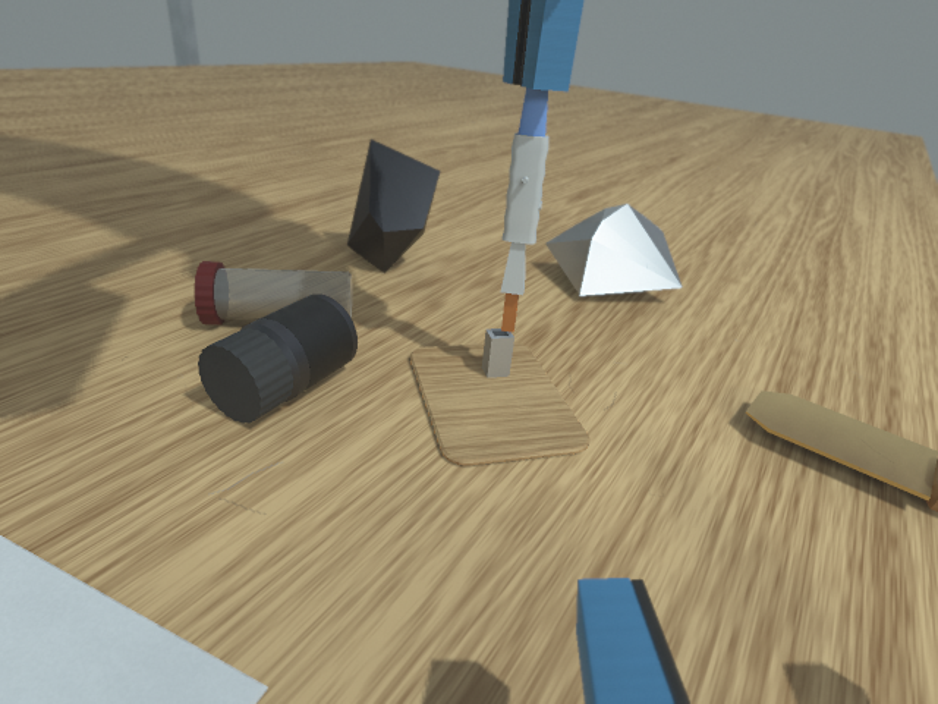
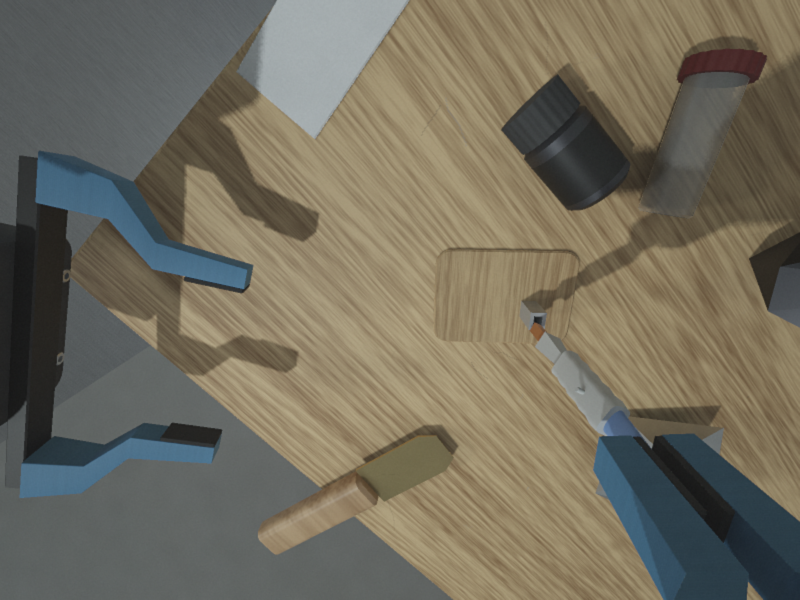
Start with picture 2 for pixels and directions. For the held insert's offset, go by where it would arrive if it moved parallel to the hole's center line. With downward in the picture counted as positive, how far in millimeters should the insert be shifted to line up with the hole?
-2 mm
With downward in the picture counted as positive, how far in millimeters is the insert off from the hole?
+2 mm
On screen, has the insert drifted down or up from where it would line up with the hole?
Down
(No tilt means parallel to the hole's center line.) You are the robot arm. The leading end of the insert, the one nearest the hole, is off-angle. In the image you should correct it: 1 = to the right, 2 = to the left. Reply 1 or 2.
1
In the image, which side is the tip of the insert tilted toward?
Left
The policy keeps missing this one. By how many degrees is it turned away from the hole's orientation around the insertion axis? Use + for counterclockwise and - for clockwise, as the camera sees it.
-25°
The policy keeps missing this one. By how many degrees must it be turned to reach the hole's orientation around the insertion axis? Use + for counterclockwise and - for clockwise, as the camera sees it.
25°
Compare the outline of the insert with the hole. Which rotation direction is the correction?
Counterclockwise
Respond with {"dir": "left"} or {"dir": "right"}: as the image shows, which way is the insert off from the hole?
{"dir": "left"}
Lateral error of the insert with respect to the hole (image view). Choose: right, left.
Left
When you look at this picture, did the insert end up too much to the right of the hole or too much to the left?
left
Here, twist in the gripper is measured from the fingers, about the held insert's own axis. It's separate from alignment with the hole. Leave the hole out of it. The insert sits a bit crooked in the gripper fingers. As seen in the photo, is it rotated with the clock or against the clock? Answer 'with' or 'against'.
with
